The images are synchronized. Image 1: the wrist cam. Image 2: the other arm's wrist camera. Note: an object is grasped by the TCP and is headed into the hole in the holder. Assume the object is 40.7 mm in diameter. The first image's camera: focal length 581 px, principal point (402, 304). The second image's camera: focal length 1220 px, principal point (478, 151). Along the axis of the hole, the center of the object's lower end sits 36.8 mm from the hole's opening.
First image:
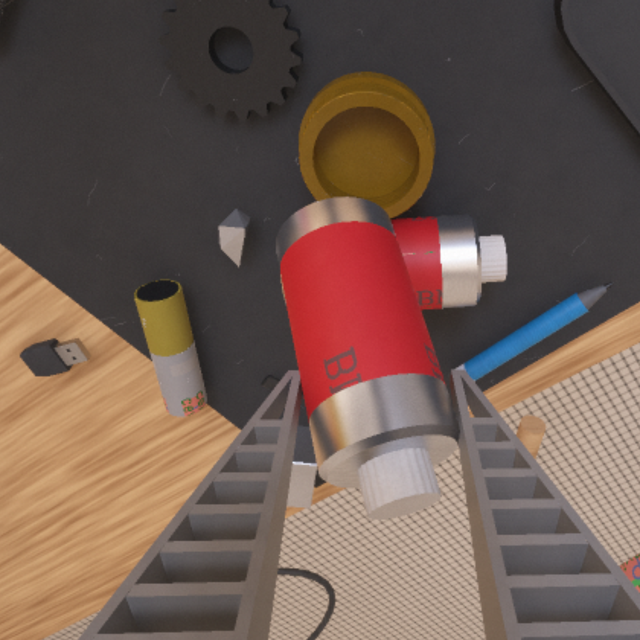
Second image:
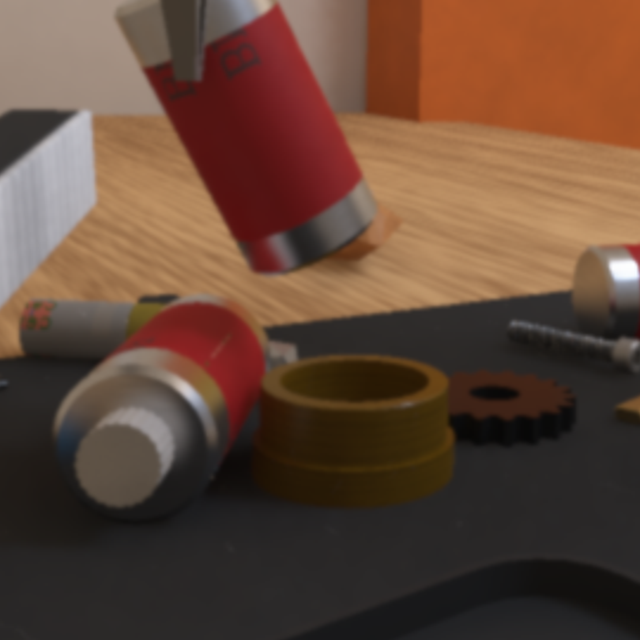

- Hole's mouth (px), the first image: (366, 161)
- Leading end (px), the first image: (333, 234)
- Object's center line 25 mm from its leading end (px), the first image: (349, 292)
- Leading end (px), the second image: (316, 240)
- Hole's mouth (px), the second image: (355, 379)
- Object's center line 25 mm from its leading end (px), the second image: (277, 165)
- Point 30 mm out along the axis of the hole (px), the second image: (357, 273)
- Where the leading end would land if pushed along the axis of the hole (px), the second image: (314, 366)
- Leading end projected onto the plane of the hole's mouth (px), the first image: (339, 194)
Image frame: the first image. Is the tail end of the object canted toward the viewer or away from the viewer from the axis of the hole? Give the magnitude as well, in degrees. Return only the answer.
23° away
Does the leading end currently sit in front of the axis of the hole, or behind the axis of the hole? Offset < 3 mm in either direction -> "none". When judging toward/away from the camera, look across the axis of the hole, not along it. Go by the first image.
Behind
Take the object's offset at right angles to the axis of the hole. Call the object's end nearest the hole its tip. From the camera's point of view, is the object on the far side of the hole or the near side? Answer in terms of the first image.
The far side
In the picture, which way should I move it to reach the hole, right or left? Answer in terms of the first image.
right
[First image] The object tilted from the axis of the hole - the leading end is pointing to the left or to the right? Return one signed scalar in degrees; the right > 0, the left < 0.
-16
